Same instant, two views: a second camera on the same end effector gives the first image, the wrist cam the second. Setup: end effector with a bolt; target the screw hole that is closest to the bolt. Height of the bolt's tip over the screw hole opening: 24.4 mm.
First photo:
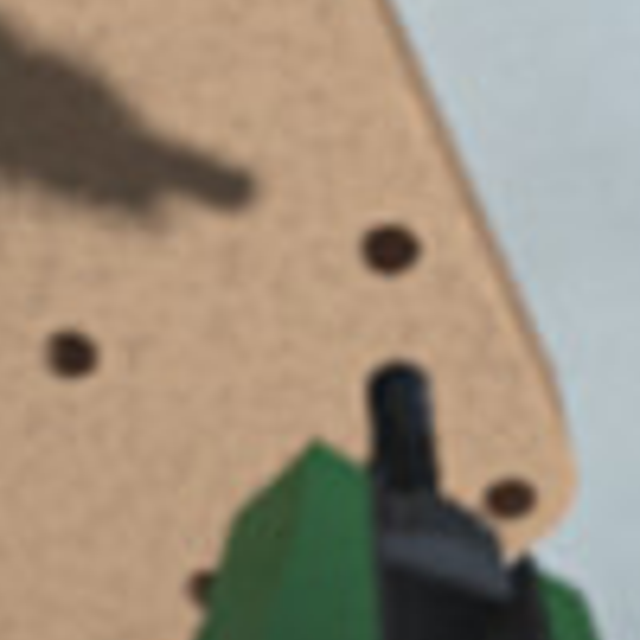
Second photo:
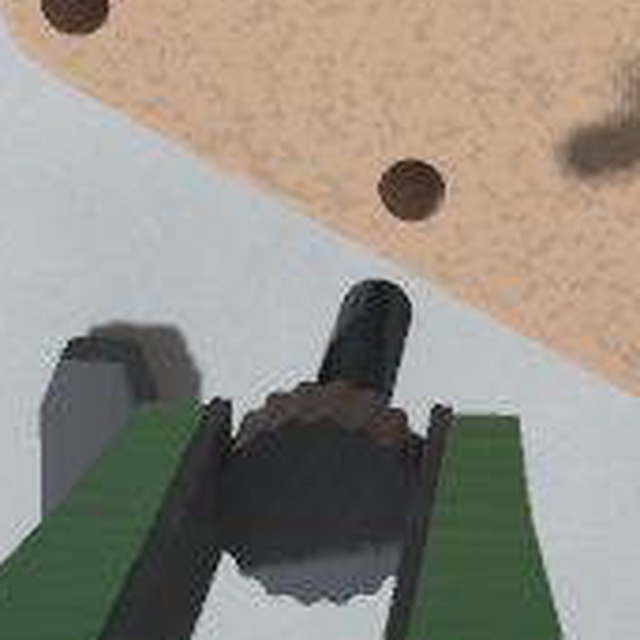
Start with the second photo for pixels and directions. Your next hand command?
It's lined up and straight, so slide it straight in.
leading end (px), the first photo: (398, 384)
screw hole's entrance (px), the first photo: (389, 250)
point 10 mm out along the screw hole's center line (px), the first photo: (393, 301)
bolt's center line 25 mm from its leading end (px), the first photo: (410, 566)
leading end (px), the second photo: (377, 309)
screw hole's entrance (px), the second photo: (412, 190)
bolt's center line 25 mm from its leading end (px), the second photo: (327, 476)
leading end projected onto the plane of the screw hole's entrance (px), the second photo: (412, 190)
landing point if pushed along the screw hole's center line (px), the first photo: (389, 250)
